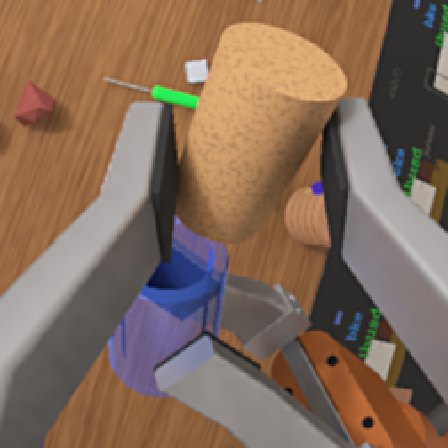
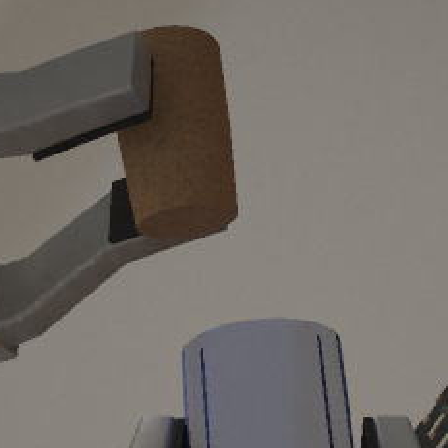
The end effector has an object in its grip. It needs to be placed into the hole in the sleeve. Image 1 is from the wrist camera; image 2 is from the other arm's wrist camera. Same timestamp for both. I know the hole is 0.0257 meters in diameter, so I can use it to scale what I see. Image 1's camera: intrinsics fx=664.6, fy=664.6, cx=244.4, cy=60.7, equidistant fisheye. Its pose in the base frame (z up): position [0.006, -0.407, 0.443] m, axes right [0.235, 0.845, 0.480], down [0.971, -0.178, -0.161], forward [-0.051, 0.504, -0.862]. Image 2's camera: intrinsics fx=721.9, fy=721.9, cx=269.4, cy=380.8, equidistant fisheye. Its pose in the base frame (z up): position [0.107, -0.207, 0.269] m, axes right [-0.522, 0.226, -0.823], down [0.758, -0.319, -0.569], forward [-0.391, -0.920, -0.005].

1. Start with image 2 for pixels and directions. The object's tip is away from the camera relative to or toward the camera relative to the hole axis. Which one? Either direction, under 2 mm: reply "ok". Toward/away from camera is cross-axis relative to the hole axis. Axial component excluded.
Toward
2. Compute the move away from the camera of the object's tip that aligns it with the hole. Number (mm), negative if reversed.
7.2
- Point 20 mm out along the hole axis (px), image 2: (252, 265)
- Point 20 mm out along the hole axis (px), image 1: (169, 200)
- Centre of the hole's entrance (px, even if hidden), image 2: (260, 349)
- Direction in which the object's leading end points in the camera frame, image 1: [-0.35, 0.82, 0.46]
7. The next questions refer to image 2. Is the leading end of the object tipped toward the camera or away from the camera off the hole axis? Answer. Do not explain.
Away
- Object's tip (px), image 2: (187, 221)
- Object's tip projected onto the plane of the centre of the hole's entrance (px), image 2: (194, 341)
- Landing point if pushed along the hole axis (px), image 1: (207, 286)
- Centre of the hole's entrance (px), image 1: (166, 254)
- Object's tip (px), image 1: (216, 208)
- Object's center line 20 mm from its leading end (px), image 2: (175, 139)
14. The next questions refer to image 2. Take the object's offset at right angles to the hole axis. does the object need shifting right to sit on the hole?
yes
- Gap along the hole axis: 28.2 mm
